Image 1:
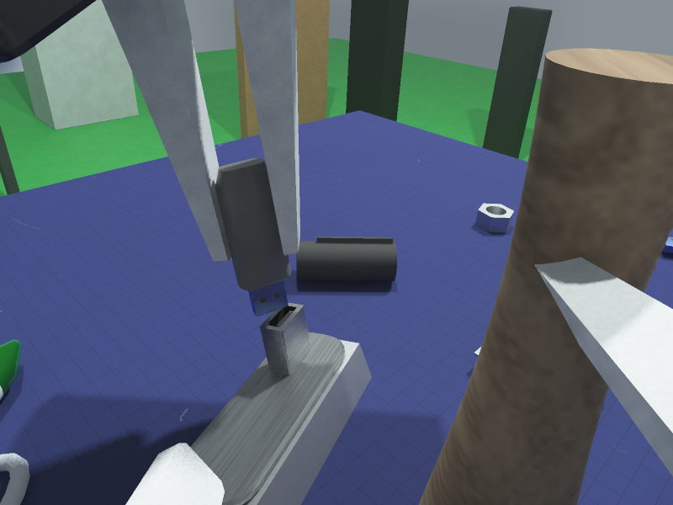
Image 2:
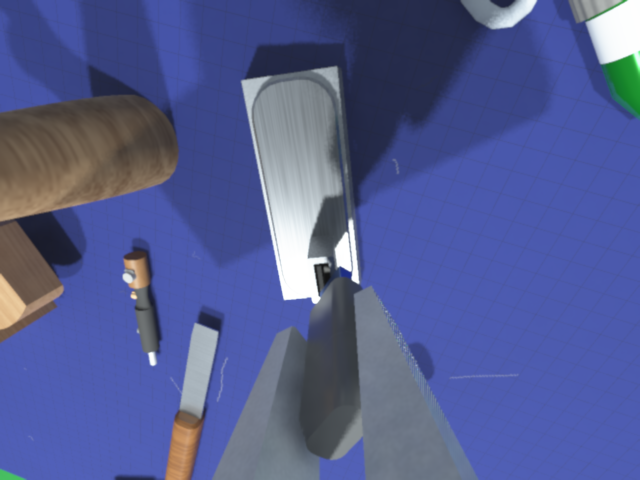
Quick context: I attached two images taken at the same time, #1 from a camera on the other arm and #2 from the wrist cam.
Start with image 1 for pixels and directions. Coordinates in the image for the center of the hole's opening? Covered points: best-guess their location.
(282, 315)

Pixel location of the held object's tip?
(270, 309)

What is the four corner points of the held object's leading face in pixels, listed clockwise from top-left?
(252, 311), (284, 300), (289, 306), (256, 317)

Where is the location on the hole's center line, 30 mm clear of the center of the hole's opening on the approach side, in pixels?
(266, 238)

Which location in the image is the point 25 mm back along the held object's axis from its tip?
(257, 245)

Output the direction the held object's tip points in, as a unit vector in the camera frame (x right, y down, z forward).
[0.12, 0.89, 0.44]

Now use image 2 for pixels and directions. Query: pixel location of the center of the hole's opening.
(323, 280)

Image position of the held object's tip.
(335, 282)

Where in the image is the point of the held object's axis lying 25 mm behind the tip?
(336, 332)

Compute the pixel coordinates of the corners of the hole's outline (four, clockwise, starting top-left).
(312, 263), (328, 262), (333, 296), (318, 297)

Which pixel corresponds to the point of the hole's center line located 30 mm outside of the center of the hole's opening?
(320, 341)

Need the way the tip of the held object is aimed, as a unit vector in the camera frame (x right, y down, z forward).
[0.03, -0.39, 0.92]

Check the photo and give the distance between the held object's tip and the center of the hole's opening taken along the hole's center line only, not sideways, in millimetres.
2

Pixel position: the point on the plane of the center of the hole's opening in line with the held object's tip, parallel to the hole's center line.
(335, 278)

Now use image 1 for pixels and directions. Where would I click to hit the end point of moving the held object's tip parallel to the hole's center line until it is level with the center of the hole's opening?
(272, 314)

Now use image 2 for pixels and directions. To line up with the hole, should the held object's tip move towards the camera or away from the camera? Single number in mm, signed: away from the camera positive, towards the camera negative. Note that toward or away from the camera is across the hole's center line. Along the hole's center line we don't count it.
+1

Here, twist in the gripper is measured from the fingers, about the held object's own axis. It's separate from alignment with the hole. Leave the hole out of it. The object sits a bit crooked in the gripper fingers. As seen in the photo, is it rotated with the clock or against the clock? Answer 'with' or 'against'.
against

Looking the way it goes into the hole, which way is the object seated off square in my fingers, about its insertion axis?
Counterclockwise

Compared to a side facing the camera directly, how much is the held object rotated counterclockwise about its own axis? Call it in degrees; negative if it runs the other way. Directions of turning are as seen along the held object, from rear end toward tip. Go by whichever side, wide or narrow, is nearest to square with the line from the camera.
-33

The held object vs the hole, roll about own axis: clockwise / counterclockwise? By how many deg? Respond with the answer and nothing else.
39° clockwise

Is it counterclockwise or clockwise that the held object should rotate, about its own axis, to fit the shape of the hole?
Counterclockwise

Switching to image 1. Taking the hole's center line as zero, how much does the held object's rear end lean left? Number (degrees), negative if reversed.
0

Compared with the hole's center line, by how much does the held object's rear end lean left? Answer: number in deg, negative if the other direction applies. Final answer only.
0
